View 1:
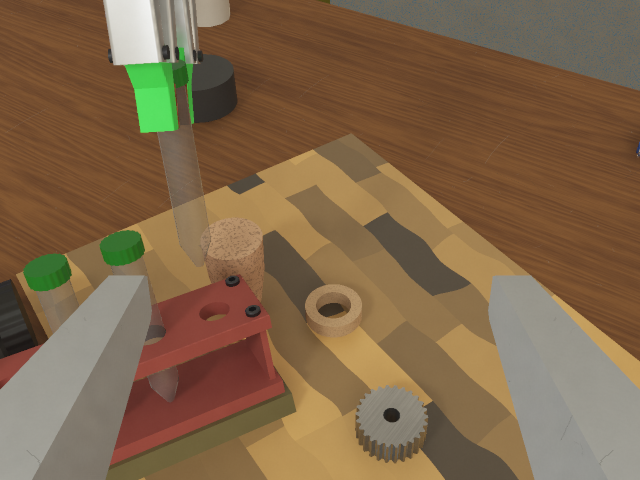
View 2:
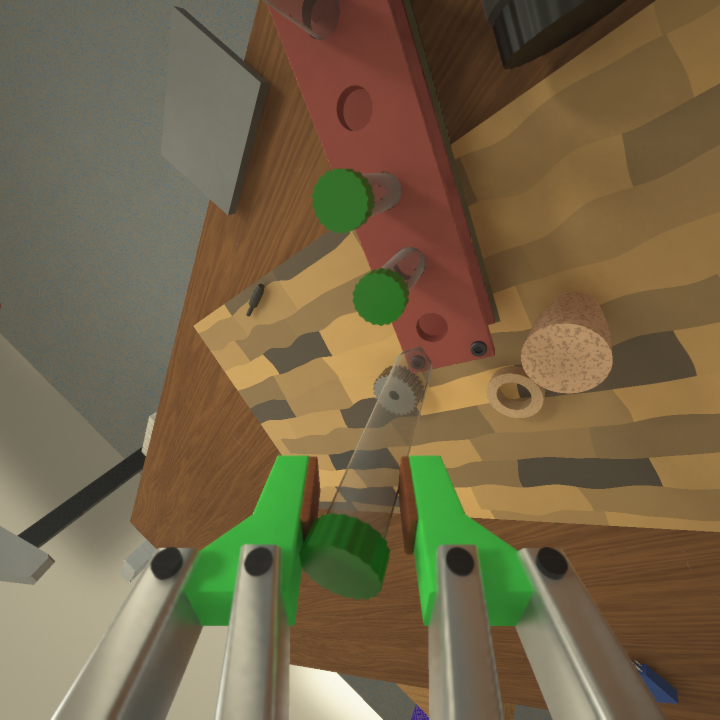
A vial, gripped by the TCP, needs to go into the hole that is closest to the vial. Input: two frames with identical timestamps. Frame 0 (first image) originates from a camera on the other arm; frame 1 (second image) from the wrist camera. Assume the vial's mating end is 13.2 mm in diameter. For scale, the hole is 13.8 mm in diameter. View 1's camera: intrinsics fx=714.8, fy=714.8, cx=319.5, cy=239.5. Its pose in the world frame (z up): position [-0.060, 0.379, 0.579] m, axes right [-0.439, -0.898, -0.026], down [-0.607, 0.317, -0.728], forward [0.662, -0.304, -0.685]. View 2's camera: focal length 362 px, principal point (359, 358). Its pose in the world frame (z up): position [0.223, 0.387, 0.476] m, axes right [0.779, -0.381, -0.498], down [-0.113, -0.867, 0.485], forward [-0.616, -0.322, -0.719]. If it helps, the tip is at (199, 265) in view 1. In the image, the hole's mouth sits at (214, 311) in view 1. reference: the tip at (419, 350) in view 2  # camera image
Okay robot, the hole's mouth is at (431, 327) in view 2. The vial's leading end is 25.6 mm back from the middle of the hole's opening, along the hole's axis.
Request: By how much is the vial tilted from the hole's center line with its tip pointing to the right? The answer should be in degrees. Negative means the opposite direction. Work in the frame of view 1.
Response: -3
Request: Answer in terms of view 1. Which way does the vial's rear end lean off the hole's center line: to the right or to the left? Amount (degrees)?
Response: right, 3 degrees
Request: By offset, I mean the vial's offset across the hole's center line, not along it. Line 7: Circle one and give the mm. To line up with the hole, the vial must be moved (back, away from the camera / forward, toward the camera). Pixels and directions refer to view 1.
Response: Back, away from the camera, 0.8 mm
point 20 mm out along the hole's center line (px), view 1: (205, 274)
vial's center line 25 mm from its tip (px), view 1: (190, 213)
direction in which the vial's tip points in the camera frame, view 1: [0.07, 0.85, 0.52]
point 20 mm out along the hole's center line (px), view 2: (424, 346)
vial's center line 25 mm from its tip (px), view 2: (405, 387)
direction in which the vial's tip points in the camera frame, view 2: [0.31, -0.50, 0.81]
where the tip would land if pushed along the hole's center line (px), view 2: (429, 325)
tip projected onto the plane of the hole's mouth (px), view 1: (211, 312)
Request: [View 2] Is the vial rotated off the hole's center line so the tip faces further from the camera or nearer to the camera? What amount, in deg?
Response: nearer, 3 degrees
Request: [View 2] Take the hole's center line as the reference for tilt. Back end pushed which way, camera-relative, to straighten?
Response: Toward the camera.
